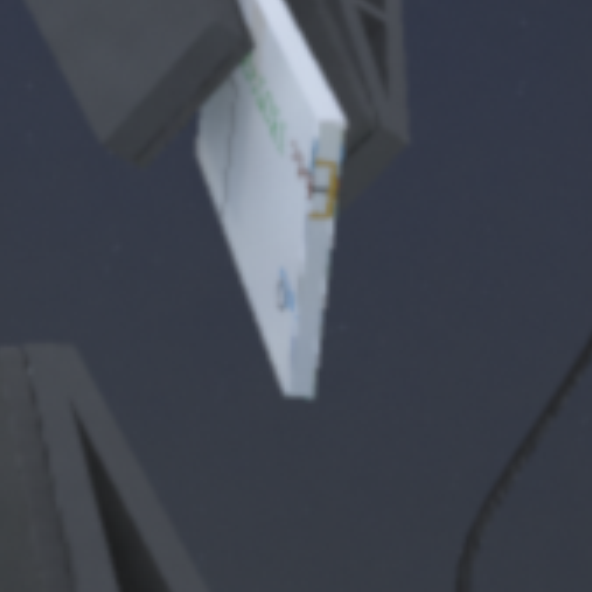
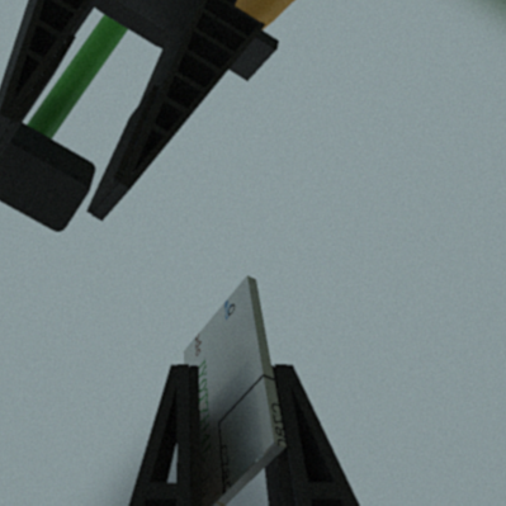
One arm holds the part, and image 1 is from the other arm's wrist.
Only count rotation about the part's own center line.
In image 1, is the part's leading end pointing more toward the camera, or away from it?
Toward
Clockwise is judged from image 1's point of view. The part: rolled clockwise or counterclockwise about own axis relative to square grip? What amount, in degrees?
Counterclockwise, 30.8°
